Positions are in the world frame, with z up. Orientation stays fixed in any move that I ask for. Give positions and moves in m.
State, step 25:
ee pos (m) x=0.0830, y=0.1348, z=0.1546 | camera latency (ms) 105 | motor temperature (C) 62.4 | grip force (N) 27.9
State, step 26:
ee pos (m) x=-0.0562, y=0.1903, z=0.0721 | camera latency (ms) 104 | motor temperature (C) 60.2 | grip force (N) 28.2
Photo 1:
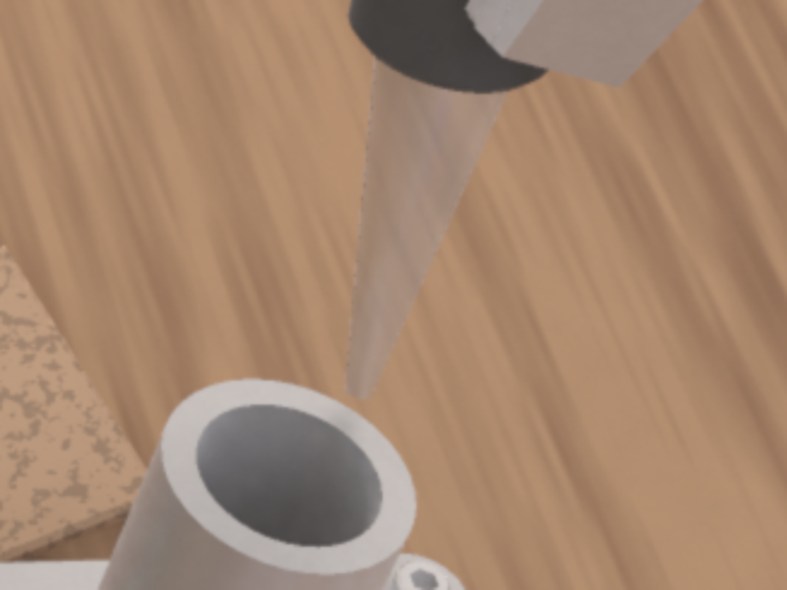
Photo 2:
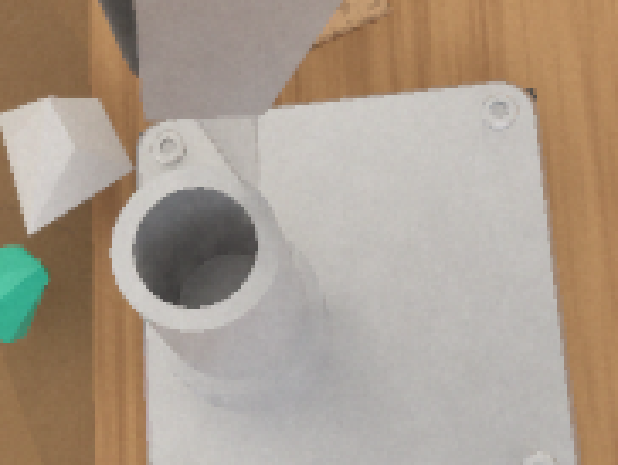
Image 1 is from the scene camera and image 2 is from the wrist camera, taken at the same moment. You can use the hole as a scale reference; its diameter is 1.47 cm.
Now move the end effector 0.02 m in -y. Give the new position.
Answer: x=-0.0562, y=0.1703, z=0.0721
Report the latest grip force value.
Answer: 28.2 N
